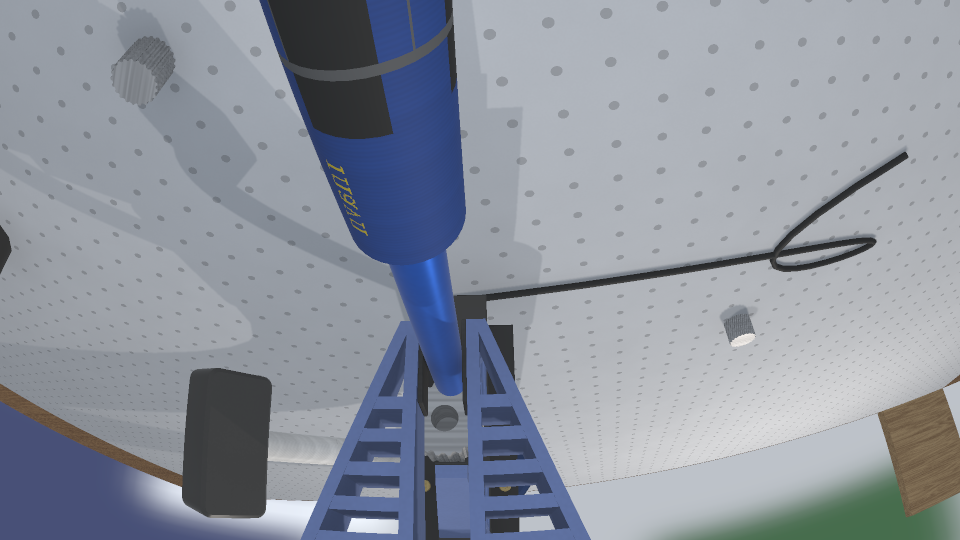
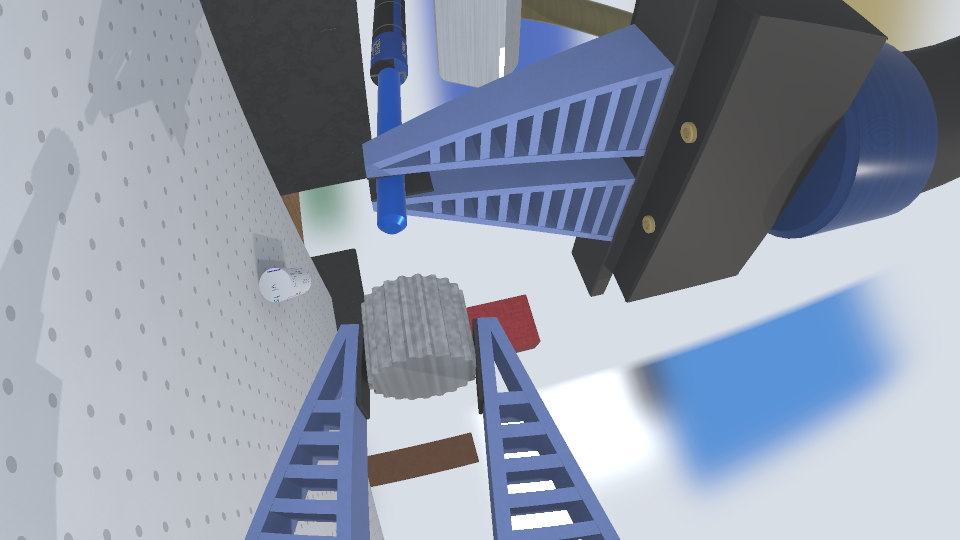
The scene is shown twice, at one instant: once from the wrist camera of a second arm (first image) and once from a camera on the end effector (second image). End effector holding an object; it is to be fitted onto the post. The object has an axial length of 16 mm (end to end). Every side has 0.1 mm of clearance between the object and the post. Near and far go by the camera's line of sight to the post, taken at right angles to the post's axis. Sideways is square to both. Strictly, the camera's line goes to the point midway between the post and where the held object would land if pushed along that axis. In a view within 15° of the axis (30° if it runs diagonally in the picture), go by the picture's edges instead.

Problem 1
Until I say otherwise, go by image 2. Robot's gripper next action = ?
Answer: Swing the object's tail end 3° left, pivoting on its leading end. Move the object 3.2 mm left and 3.5 mm farther from the camera. Then slide it straight on.
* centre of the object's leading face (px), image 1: [444, 417]
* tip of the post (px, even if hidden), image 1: [451, 382]
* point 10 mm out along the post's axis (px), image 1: [454, 393]
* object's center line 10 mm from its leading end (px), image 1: [447, 426]
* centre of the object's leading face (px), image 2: [412, 303]
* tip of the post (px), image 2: [392, 228]
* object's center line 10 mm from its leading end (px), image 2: [419, 350]
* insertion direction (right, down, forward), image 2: [-0.15, -0.81, 0.56]
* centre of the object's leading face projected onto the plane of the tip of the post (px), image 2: [406, 217]
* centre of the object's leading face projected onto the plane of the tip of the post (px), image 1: [435, 398]

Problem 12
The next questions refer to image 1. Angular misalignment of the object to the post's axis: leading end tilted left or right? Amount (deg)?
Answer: 1° right

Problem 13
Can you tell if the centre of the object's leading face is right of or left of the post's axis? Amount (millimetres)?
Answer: 4.3 mm left

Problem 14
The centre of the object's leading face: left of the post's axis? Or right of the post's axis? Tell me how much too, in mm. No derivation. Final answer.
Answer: 4.3 mm left
